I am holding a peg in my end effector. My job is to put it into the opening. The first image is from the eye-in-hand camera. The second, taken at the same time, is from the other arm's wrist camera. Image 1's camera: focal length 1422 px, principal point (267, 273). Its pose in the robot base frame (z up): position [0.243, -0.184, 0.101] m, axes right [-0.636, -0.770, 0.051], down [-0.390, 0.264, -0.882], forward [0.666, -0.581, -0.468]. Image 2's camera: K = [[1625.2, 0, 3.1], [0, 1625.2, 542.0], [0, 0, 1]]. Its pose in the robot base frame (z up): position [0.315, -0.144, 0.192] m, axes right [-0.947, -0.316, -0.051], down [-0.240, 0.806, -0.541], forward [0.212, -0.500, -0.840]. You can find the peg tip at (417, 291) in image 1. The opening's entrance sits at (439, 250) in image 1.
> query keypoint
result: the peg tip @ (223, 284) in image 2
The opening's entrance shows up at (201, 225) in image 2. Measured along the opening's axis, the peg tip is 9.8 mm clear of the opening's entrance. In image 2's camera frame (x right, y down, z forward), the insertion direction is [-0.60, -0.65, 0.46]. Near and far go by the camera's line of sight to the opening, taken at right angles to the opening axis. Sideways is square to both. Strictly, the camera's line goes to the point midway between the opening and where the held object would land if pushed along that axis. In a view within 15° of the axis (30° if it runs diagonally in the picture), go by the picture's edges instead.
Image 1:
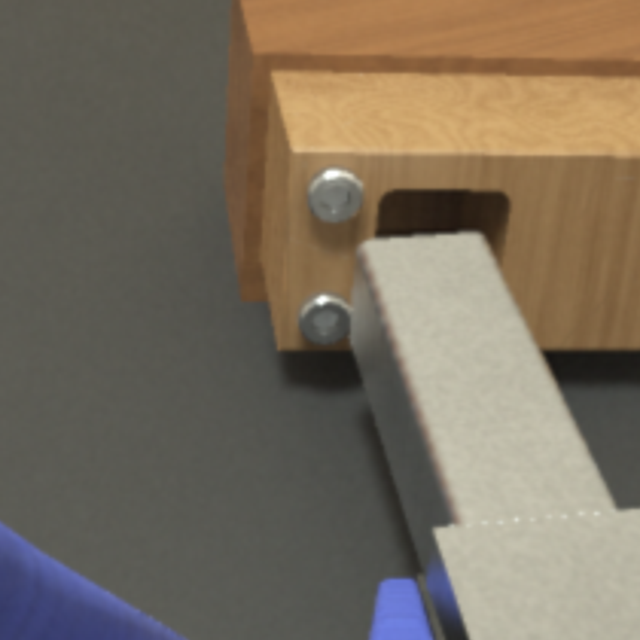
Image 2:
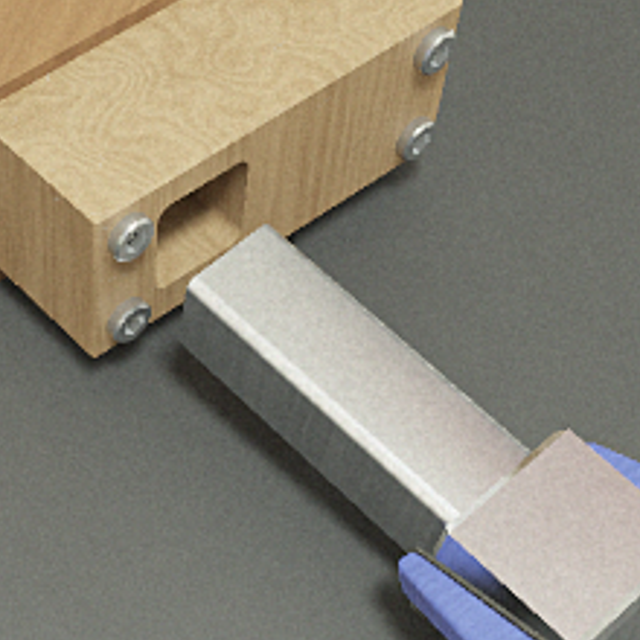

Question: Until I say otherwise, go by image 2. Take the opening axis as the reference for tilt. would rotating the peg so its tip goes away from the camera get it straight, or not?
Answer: yes

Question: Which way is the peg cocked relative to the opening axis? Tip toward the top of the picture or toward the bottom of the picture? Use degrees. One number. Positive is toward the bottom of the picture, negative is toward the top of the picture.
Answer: -1

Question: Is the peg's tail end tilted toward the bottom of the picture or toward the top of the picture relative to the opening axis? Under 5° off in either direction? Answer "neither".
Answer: neither

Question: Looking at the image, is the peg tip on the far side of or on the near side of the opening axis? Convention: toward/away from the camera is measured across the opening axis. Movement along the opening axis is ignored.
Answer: Near side

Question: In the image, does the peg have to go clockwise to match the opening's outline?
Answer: Yes.

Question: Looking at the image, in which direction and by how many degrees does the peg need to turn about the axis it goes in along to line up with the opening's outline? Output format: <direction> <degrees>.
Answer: clockwise 3
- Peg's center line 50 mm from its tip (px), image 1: (547, 620)
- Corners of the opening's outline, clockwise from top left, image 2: (158, 211), (249, 156), (241, 238), (154, 293)
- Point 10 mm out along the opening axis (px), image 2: (249, 266)
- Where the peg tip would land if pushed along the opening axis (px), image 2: (176, 243)
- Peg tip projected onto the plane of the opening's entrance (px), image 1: (403, 253)
